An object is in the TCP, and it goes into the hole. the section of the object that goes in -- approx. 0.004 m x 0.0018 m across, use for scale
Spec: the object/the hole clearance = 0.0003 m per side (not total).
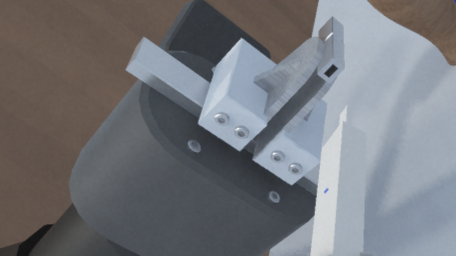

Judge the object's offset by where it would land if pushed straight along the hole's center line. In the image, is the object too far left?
No
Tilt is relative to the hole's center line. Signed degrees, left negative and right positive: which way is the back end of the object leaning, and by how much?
-3.3°
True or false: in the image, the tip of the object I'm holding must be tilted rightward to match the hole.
False
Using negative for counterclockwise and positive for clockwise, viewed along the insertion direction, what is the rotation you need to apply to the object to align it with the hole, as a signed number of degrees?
+10.7°
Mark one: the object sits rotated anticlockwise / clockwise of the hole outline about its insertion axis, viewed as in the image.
anticlockwise
